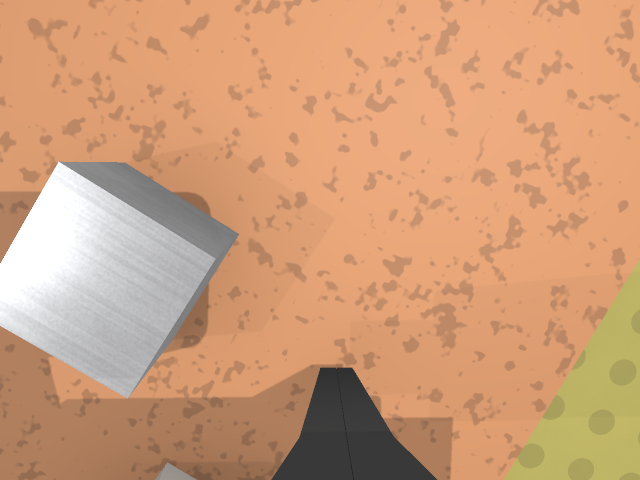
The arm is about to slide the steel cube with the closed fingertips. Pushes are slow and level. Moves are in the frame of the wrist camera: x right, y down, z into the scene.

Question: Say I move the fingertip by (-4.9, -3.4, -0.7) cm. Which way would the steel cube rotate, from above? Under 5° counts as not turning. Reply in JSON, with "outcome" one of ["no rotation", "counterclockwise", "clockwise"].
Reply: {"outcome": "no rotation"}
